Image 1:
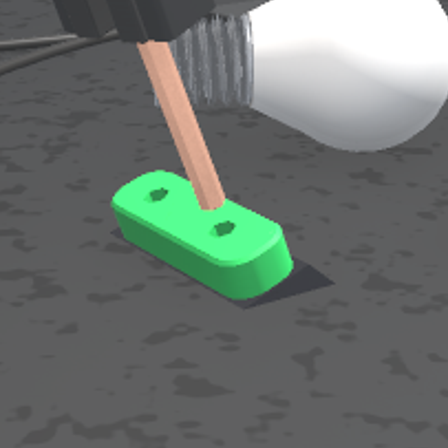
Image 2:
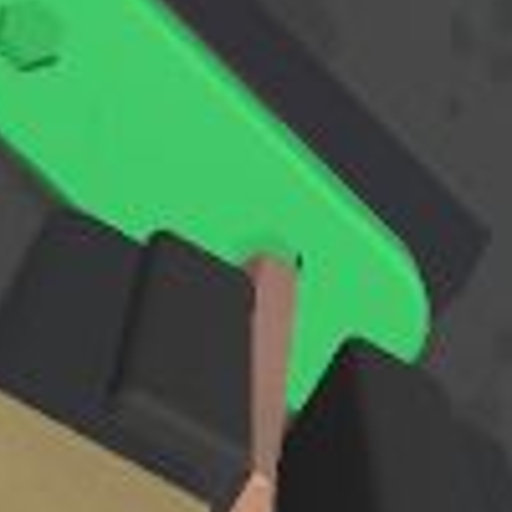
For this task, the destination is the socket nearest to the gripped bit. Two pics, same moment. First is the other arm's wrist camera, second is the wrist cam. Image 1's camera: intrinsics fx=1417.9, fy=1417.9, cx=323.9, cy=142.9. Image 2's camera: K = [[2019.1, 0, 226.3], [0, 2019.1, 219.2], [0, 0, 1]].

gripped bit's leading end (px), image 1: [213, 205]
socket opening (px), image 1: [222, 229]
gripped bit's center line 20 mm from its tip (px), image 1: [182, 123]
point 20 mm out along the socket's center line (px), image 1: [193, 150]
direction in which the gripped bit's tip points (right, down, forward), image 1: [0.29, 0.86, 0.43]
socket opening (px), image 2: [265, 267]
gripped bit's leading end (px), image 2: [265, 284]
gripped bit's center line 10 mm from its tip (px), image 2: [259, 310]
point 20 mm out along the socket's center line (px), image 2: [263, 329]
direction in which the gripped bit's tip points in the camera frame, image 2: [0.06, -0.16, 0.99]
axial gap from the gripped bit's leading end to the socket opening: 6.2 mm
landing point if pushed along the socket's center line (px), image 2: [265, 267]
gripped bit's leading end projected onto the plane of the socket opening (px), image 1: [222, 229]
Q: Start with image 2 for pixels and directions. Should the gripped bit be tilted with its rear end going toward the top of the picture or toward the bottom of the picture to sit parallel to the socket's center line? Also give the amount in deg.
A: 2° down
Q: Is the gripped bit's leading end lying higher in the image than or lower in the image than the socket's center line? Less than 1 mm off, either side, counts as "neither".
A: neither
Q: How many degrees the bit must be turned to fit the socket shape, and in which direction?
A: 15° clockwise
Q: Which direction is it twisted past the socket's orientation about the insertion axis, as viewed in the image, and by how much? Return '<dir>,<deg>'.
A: counterclockwise,15
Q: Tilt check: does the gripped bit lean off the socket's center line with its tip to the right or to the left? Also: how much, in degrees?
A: 2° right
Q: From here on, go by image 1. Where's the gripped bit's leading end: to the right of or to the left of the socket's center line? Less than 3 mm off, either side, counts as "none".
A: none
